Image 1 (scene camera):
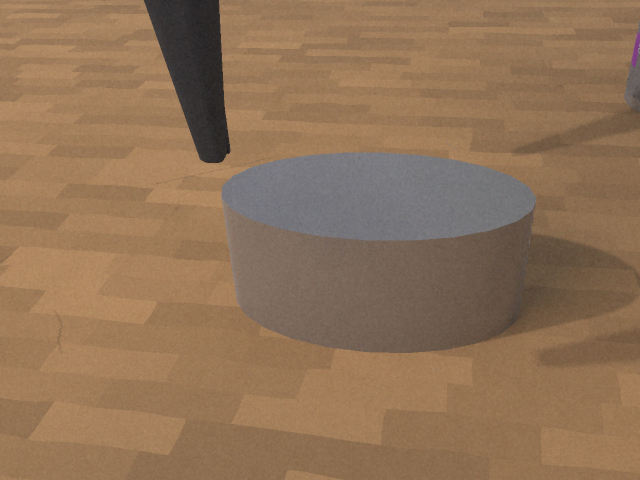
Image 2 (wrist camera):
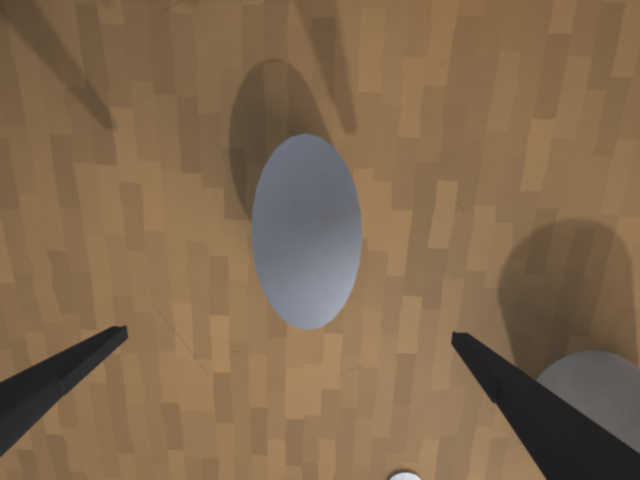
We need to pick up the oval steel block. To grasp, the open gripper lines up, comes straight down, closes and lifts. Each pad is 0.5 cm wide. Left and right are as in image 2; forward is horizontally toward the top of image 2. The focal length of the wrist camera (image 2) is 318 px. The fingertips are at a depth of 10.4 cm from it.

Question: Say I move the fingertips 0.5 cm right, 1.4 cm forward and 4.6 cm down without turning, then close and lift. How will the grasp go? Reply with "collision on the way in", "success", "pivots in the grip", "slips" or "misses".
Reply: success
